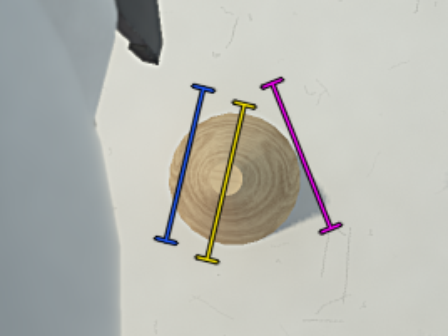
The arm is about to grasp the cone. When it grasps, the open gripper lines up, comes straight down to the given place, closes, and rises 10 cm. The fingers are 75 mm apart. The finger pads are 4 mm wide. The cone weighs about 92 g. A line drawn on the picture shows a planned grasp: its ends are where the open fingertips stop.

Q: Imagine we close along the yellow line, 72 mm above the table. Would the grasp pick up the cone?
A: Yes
